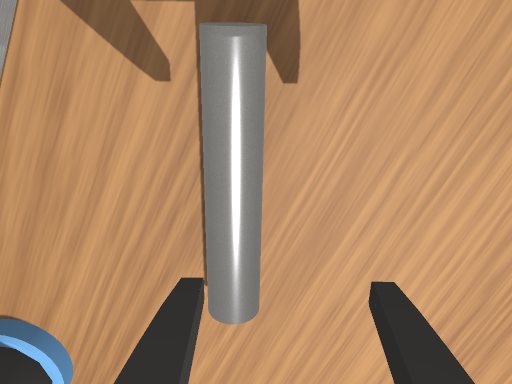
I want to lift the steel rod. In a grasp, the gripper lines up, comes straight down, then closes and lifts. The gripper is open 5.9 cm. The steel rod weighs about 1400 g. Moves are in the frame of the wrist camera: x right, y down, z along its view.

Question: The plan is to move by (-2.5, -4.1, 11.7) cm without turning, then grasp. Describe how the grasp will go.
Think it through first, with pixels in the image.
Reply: Open fingertips: (186, 181) and (281, 183)
Their height above the table: 1.2 cm
Way in: clear.
The fingers overlap it by 2.4 cm from their tips.
Width at the pads: 3.5 cm
Once gripped, the pads press on it head-on.
Weight: about 1400 g
Center of mass: (233, 185), 0.1 cm horizontally from the middle of where it's gripped
The pads can hold that.
Answer: It's held firmly, and lifts cleanly.

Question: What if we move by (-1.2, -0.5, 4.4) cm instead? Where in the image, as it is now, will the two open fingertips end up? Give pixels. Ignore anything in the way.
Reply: (188, 256) and (318, 259)

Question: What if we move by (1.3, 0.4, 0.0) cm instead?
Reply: (240, 298) and (406, 301)
